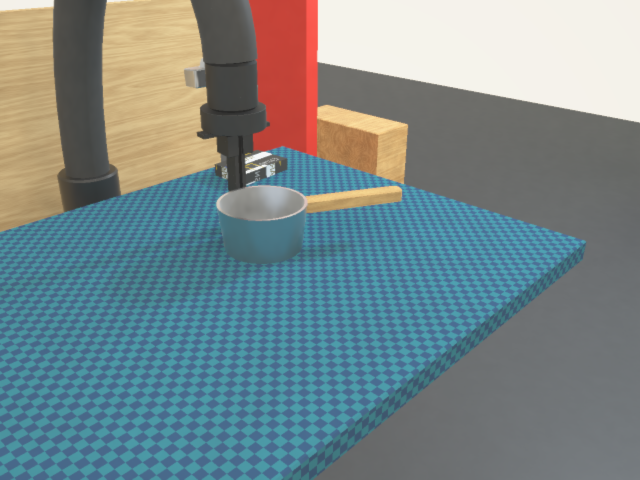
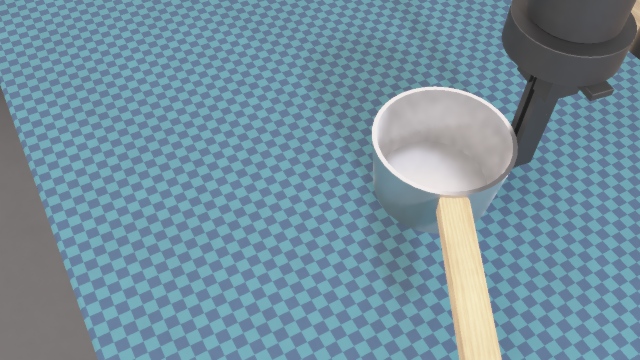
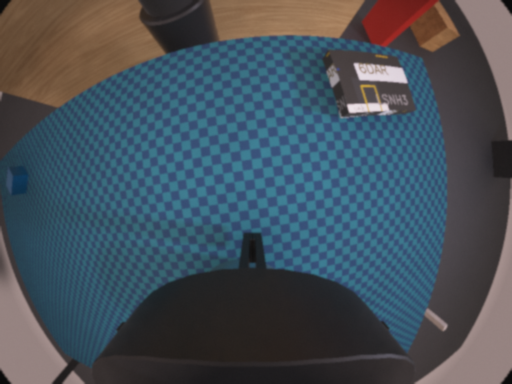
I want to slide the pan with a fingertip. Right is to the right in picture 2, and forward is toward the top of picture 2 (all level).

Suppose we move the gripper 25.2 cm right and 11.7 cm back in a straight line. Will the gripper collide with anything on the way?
Yes
